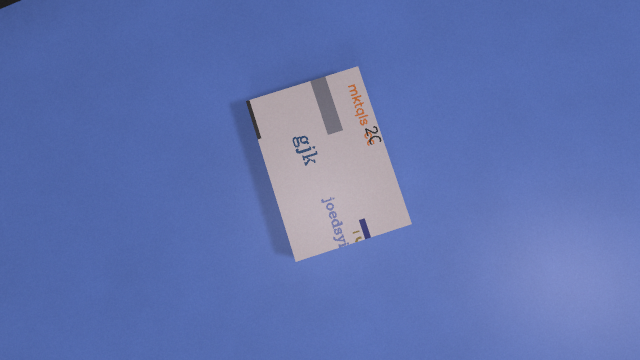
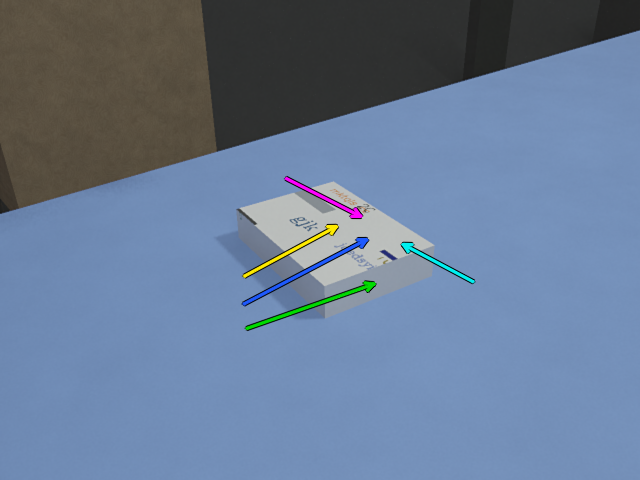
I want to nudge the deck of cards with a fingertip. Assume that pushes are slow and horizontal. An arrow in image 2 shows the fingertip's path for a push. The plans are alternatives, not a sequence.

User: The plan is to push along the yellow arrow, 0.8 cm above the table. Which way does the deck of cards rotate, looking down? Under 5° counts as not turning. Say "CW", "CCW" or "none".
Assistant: CW

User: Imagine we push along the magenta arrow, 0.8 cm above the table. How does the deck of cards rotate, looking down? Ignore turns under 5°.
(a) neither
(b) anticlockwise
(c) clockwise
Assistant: c
